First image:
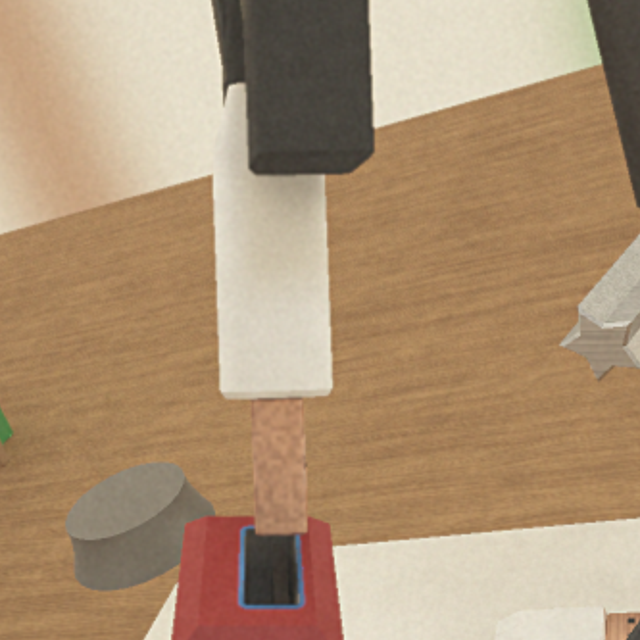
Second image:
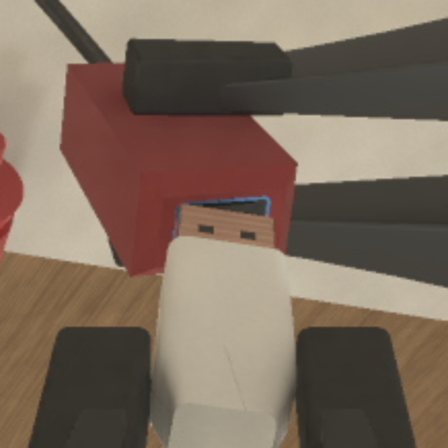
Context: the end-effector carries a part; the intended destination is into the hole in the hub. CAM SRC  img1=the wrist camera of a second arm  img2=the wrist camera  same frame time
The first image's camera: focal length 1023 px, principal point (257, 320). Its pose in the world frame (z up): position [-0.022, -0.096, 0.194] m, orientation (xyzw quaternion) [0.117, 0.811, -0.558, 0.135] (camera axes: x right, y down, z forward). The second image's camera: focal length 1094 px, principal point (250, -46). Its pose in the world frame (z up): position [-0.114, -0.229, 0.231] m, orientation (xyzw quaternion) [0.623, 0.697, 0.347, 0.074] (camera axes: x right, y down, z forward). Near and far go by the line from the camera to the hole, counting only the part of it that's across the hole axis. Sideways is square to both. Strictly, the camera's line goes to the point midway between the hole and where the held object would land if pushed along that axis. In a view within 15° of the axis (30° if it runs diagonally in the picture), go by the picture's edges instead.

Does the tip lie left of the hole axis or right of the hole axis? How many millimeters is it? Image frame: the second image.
0.3 mm left
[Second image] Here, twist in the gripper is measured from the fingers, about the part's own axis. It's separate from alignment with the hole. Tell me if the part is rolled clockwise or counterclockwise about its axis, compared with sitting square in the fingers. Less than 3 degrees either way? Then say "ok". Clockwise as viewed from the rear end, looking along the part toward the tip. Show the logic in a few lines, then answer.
Across its tip, its midline runs from (178, 218) to (270, 232)
Square in the fingers, that would run from (177, 225) to (270, 225)
So it's rolled about 9° clockwise
=> Clockwise
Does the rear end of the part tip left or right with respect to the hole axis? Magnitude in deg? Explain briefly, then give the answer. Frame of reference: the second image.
Tip at (224, 225)
30 mm back along its center line: (222, 372)
If it were straight, that would be at (328, 361)
The difference has a component of 90.3 px left
At about 9.92 px/mm, that's 90.3 / 9.92 = 9.1 mm
Its rear end leans asin(9.1 / 30) = 18° that way, so its tip points right
=> 18 degrees left
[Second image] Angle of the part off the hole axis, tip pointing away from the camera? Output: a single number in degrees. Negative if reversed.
12
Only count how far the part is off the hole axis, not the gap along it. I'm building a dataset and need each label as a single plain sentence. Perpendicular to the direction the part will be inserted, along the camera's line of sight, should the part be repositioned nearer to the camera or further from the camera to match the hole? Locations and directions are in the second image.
It should be repositioned further from the camera.
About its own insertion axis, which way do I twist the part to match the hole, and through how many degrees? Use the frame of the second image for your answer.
Counterclockwise, through 3 degrees.
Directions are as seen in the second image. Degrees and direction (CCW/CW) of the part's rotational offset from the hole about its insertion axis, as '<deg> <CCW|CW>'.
3 CW
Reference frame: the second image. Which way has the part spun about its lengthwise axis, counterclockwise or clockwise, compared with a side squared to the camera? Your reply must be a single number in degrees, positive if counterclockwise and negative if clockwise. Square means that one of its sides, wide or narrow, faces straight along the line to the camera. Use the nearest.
-9
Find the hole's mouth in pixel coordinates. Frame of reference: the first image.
(270, 565)
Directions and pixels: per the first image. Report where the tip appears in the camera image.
(283, 523)
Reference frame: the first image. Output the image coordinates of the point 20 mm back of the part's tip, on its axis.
(275, 306)
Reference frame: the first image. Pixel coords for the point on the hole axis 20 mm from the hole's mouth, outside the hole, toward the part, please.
(271, 365)
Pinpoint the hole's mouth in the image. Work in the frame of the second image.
(222, 219)
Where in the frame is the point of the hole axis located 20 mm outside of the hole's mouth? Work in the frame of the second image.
(284, 300)
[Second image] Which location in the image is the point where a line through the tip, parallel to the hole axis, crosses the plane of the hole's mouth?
(214, 212)
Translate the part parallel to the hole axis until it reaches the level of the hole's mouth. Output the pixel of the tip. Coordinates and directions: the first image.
(282, 557)
